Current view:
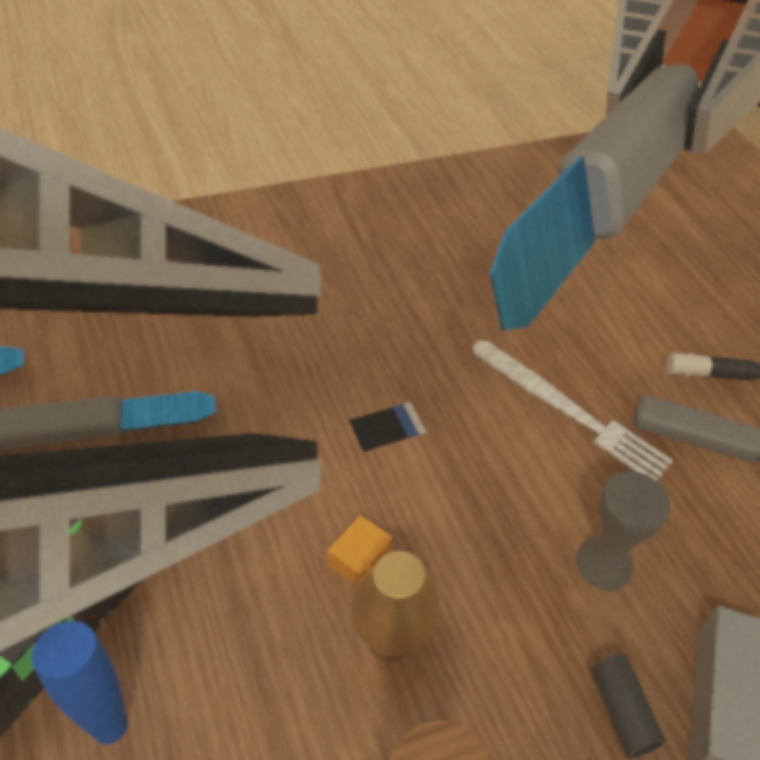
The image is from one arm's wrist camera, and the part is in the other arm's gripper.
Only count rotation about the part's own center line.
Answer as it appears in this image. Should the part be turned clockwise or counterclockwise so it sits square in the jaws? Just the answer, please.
Clockwise
